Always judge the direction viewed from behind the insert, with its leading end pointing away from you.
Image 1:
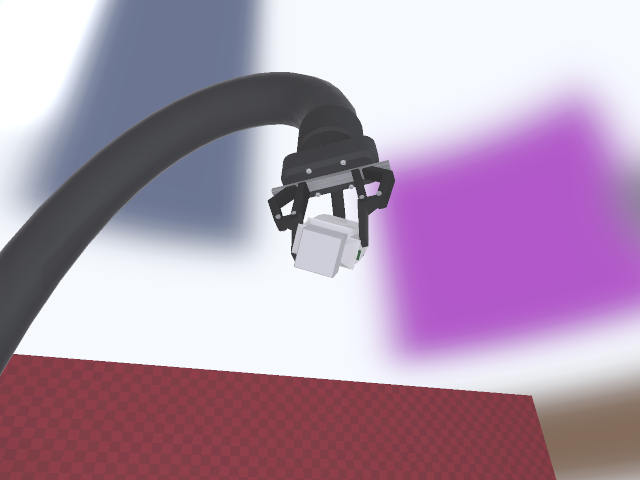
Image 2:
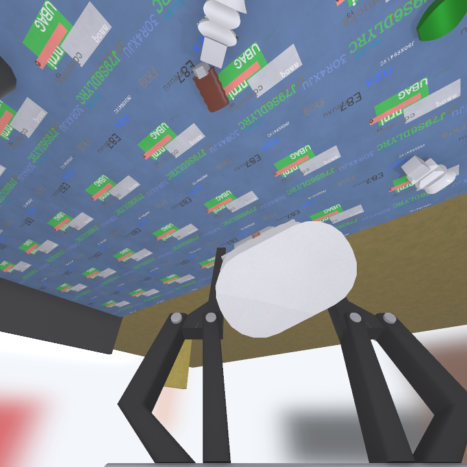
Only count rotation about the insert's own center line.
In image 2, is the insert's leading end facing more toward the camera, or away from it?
away
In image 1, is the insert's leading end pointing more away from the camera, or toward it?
toward
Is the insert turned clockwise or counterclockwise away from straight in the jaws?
counterclockwise
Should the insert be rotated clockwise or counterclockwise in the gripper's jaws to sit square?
clockwise
